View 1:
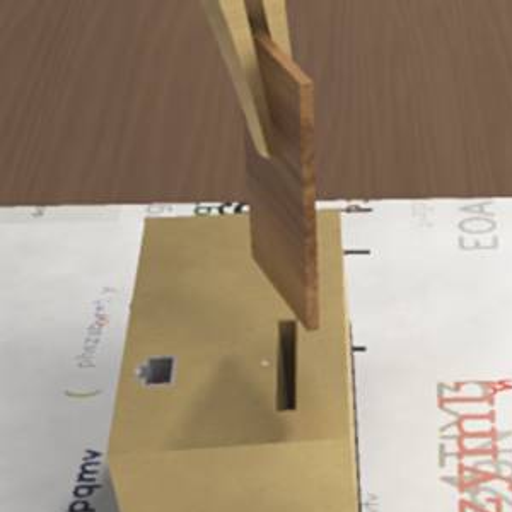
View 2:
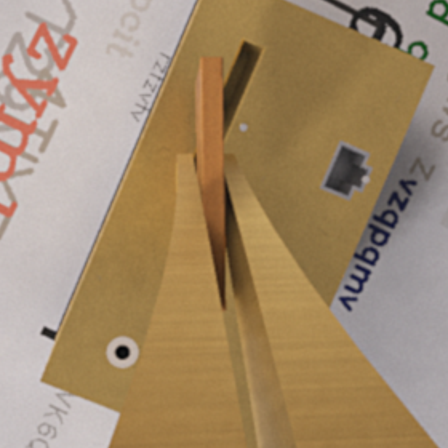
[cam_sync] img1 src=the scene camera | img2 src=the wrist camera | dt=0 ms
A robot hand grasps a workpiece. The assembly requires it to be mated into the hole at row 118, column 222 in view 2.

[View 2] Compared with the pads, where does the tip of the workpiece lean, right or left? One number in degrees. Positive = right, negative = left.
+3

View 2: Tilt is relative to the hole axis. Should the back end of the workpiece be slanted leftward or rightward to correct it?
It should be slanted rightward.

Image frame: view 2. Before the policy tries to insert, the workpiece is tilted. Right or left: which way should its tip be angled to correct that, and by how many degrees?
Left, 3 degrees

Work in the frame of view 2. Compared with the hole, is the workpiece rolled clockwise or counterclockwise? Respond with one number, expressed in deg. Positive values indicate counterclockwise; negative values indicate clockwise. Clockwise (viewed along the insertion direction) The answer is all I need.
+24

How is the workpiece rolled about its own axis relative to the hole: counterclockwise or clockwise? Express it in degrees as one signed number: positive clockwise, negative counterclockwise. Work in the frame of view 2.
-24

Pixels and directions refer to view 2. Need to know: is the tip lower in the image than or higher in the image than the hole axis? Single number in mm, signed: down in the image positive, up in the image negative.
+11.5

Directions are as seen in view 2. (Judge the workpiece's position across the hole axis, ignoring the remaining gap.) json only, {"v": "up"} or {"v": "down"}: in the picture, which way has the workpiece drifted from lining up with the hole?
{"v": "down"}

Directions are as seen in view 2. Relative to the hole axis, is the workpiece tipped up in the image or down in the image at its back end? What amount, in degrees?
up, 3°

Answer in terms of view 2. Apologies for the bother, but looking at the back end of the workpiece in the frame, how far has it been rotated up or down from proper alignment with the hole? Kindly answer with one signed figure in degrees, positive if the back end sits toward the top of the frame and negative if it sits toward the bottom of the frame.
+3°

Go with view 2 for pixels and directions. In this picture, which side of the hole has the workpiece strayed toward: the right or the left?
It has strayed toward the left.
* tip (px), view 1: x=284, y=292
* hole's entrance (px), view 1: x=286, y=362
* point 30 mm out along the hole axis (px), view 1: x=275, y=277
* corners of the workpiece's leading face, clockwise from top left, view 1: x=251, y=257, x=262, y=255, x=319, y=329, x=307, y=333
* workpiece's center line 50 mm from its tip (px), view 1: x=277, y=141
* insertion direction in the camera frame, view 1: [-0.01, 0.76, 0.65]
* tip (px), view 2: x=203, y=166
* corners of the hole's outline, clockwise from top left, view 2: x=244, y=40, x=263, y=48, x=200, y=196, x=181, y=187
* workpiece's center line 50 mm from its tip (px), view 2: x=209, y=175
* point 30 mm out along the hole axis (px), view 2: x=233, y=121
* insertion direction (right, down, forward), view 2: [-0.05, -0.06, 1.00]
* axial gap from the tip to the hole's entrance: 15.8 mm
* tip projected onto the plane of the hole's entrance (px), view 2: x=199, y=161
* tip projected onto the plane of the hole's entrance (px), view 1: x=289, y=336

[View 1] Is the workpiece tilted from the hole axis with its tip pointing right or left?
left

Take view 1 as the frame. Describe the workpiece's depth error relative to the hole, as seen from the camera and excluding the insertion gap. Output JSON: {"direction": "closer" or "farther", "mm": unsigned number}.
{"direction": "farther", "mm": 12.9}
